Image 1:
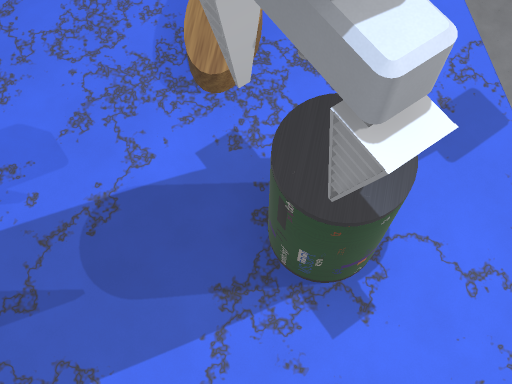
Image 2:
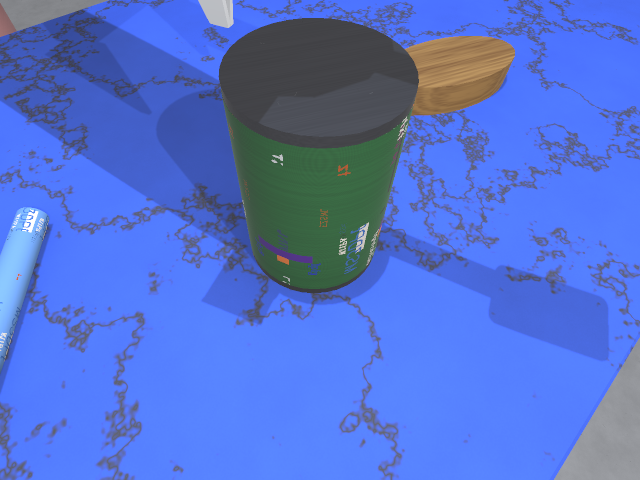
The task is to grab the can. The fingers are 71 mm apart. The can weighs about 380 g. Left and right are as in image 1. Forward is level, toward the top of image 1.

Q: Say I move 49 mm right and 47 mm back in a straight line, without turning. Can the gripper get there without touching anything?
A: Yes.
